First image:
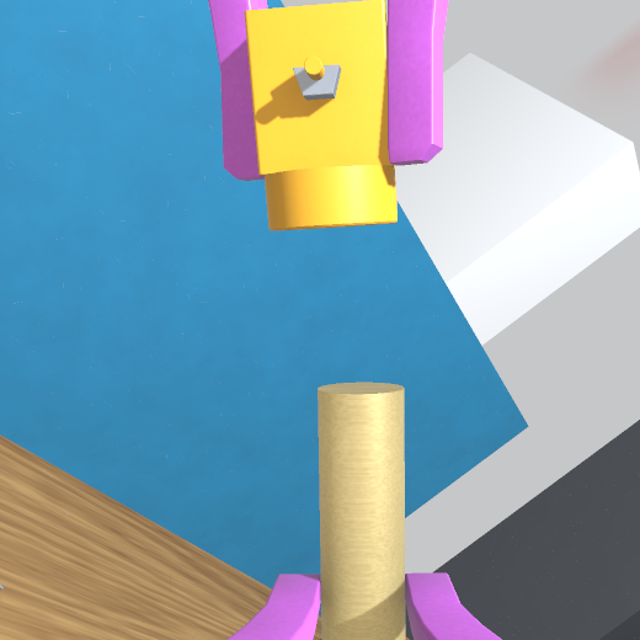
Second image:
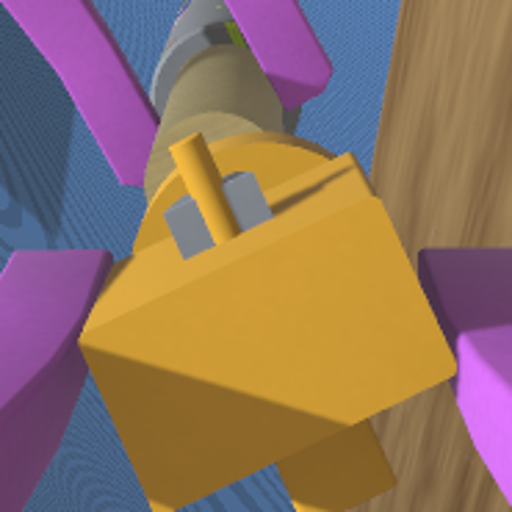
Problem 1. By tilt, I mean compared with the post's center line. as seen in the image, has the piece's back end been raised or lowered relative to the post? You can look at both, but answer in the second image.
it's been raised.

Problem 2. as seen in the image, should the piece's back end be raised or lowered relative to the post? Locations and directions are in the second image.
it should be lowered.

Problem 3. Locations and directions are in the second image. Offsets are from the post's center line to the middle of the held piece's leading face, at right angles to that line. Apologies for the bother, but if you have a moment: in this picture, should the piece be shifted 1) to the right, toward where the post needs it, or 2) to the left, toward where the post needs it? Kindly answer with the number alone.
2

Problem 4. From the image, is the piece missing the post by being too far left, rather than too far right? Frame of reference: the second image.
No
